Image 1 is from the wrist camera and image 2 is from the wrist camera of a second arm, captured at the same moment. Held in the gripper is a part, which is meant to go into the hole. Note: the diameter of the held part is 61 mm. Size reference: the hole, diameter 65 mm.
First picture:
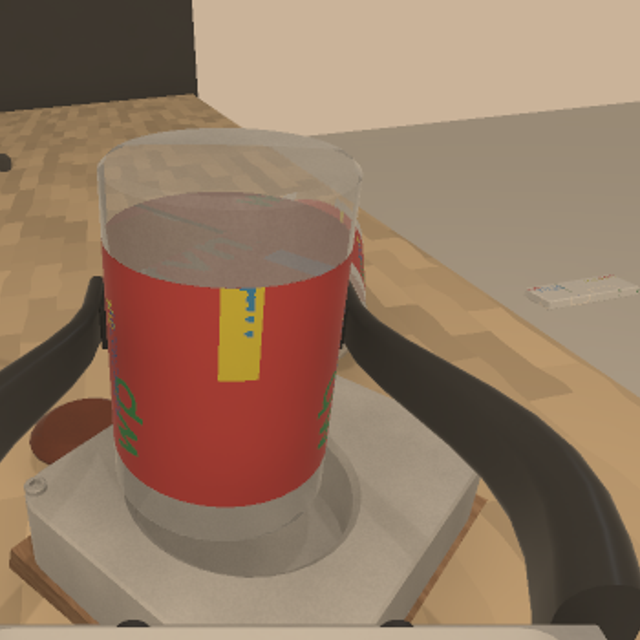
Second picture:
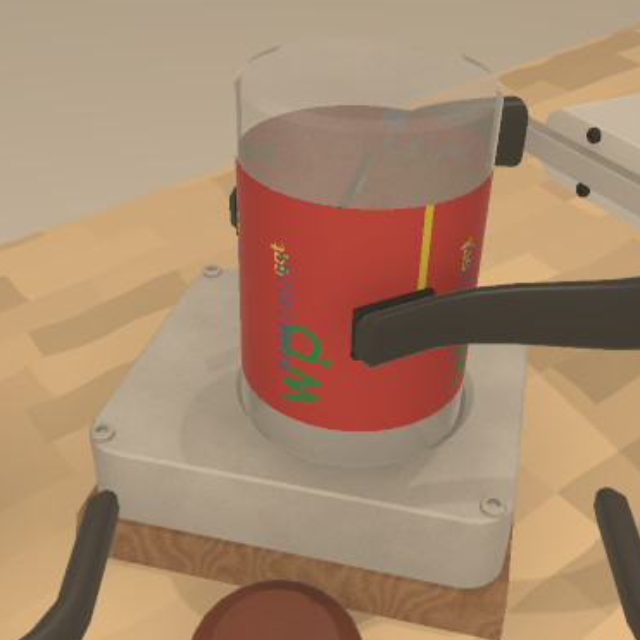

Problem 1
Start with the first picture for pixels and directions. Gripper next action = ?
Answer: Move the part 6.7 mm to the right and 4.4 mm toward the viewer. Then slide it straight in.
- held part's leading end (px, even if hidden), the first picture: [218, 463]
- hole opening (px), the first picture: [240, 476]
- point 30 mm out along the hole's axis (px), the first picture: [245, 393]
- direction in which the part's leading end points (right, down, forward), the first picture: [0.00, 0.89, 0.46]
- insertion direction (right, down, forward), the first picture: [0.00, 0.89, 0.46]
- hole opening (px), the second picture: [354, 381]
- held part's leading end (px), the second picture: [350, 397]
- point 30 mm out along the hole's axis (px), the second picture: [360, 294]
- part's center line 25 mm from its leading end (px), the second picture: [354, 325]
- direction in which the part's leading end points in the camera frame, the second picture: [-0.03, 0.84, 0.55]
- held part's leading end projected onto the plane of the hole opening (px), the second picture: [350, 398]
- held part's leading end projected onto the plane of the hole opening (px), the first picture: [218, 464]
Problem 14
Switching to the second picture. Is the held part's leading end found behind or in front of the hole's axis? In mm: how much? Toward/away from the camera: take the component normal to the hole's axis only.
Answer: 8.0 mm in front
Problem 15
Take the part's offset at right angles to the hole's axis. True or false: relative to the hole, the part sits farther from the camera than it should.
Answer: False
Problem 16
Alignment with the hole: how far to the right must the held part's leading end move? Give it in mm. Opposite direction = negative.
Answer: 0.9
